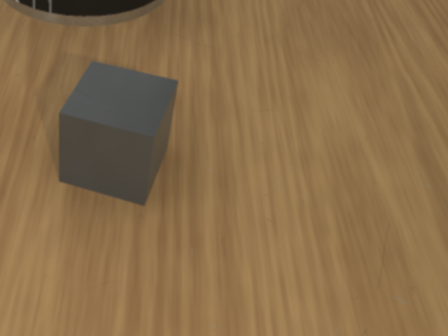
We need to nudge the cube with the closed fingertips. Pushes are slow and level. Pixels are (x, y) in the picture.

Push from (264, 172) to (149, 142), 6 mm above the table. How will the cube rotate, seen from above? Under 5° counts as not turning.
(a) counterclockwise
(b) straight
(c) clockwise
a

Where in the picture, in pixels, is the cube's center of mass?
(117, 131)
